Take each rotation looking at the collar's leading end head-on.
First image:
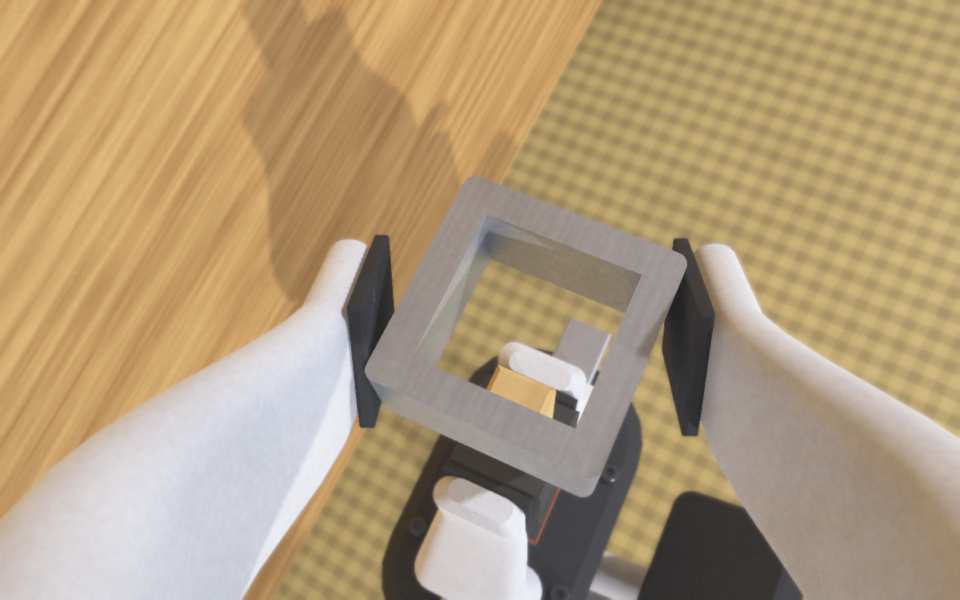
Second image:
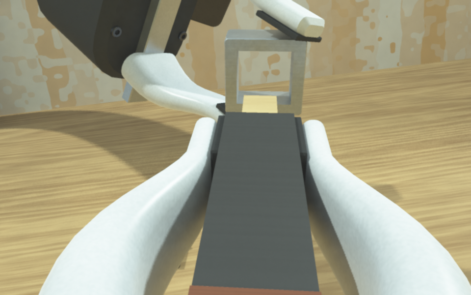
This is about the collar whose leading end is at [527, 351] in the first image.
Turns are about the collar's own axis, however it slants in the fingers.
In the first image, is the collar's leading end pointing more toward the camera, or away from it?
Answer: Away
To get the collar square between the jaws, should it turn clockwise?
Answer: Yes
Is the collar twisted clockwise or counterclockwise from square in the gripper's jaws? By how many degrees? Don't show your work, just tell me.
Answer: Counterclockwise, 23 degrees
